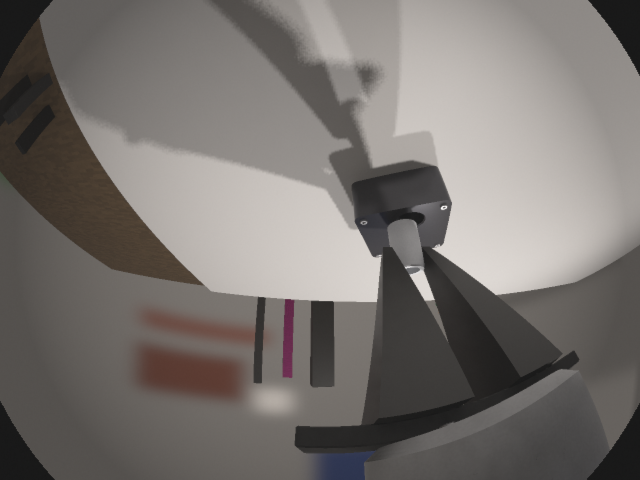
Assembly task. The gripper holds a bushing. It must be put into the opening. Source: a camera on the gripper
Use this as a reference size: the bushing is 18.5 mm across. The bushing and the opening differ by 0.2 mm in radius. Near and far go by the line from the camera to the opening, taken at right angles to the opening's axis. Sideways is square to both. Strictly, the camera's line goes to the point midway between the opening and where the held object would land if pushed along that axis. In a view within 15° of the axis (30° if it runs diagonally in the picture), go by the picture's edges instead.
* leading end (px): (401, 227)
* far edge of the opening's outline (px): (411, 228)
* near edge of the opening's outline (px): (408, 213)
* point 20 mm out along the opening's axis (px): (416, 250)
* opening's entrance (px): (410, 221)
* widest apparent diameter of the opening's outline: 29 px
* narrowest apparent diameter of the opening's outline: 15 px
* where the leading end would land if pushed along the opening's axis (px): (400, 222)
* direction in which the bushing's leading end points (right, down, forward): [0.01, -0.89, 0.46]
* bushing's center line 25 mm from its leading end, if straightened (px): (408, 265)
